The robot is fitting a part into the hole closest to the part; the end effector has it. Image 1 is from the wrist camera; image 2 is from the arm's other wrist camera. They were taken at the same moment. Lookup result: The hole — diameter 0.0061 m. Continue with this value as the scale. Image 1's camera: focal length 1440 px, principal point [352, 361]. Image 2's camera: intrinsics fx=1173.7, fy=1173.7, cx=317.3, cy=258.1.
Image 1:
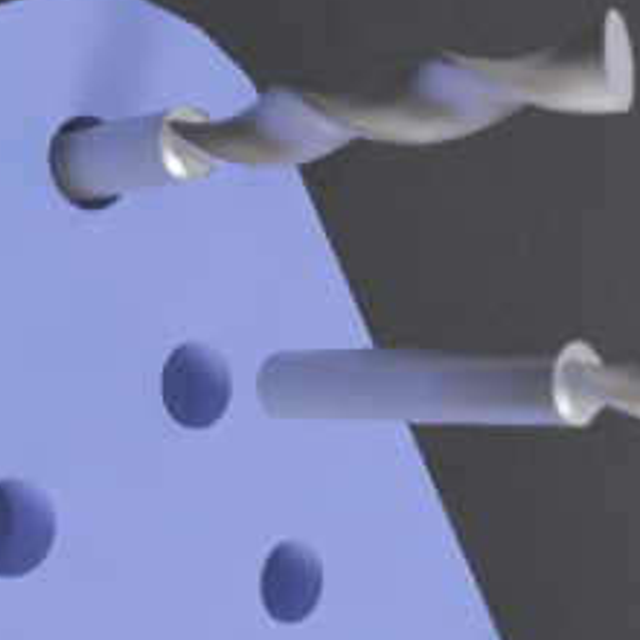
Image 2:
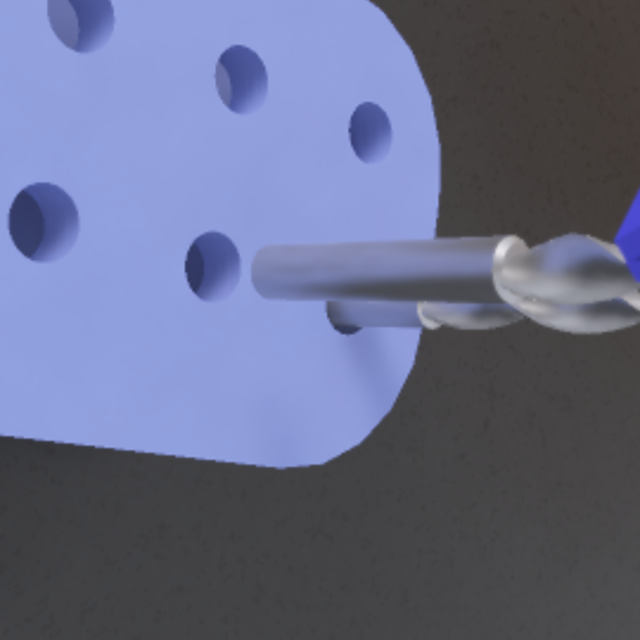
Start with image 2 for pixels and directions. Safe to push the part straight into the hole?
Yes. It's lined up and straight, so slide it straight in.
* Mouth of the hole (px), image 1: [197, 384]
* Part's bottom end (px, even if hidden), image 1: [278, 385]
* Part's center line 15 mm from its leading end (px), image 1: [451, 384]
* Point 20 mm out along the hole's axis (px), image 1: [410, 385]
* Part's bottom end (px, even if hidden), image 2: [268, 272]
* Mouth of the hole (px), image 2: [213, 267]
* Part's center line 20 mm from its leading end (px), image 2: [464, 270]
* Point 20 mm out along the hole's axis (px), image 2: [387, 263]
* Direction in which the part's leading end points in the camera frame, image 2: [-0.70, 0.02, 0.72]
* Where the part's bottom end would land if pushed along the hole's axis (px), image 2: [208, 273]
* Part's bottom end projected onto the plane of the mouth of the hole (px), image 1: [205, 385]

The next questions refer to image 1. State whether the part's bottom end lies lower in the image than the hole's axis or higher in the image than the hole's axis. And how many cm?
0.00 cm

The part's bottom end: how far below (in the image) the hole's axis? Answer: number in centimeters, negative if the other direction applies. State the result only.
0.00
